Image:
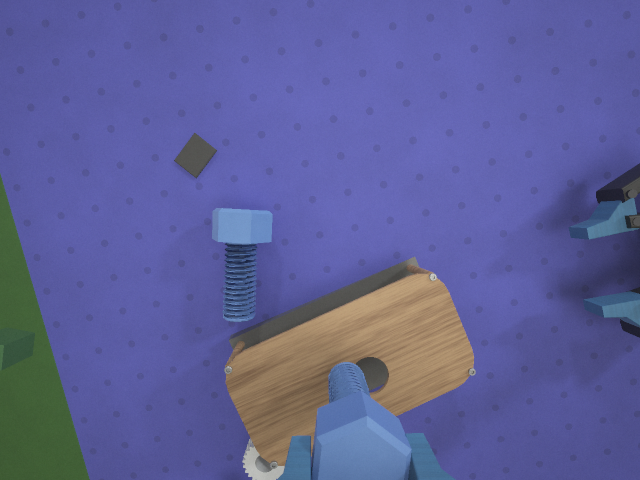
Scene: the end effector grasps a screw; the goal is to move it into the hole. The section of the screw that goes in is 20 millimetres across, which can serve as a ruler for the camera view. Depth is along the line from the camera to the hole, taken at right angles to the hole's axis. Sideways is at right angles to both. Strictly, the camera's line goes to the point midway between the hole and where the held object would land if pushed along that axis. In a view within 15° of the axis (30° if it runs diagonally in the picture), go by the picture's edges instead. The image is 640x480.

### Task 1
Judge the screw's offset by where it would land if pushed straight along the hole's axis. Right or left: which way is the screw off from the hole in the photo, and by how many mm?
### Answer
Left, 12.4 mm

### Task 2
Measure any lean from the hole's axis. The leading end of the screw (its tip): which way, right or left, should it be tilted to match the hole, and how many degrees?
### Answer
Left, 3°

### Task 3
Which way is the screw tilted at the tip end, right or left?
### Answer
Right

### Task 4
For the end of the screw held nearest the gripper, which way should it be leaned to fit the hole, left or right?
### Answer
right

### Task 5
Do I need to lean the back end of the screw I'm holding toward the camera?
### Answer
No.

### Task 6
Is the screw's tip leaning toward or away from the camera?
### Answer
It's leaning away from the camera.

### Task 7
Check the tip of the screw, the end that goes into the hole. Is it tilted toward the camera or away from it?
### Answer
Away from it
